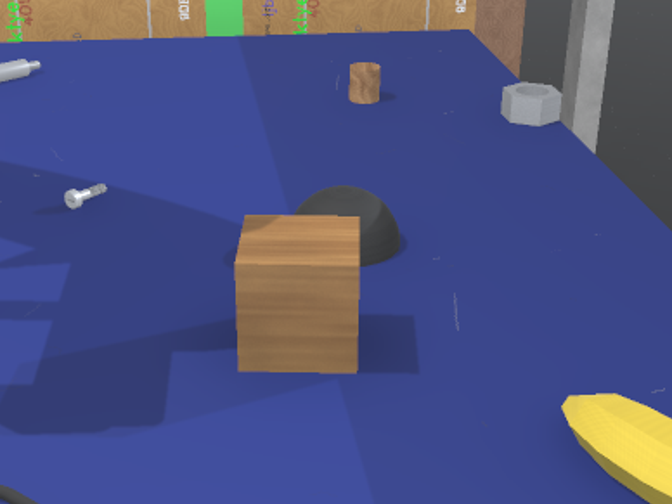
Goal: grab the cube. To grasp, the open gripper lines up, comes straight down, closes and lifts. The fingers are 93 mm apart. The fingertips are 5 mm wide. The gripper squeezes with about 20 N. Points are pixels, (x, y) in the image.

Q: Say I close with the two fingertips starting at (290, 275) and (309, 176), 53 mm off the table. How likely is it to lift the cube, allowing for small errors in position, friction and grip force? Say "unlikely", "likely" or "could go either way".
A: unlikely
